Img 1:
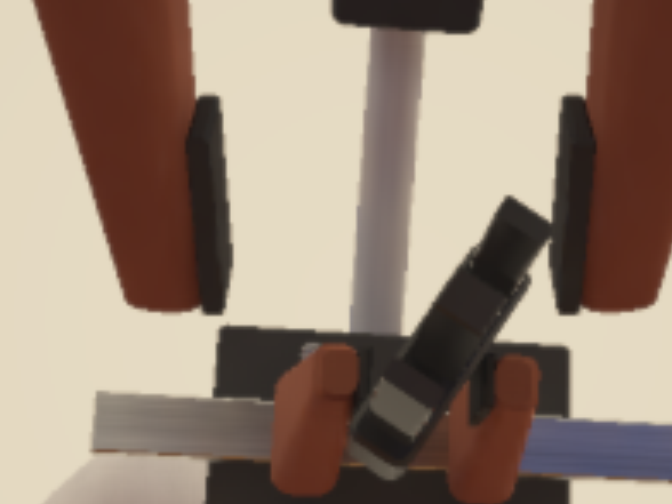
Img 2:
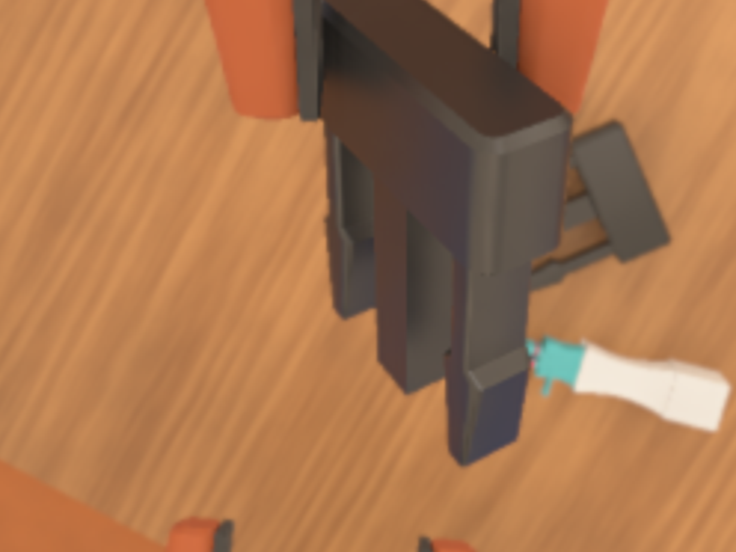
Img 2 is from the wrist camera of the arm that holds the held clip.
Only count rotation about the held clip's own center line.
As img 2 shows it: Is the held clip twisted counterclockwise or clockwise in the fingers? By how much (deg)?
31.5° counterclockwise
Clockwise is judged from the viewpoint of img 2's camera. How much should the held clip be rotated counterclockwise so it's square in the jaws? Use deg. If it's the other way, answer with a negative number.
-31.5
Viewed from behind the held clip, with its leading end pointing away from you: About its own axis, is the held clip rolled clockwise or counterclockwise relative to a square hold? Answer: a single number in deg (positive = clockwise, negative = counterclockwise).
-31.5
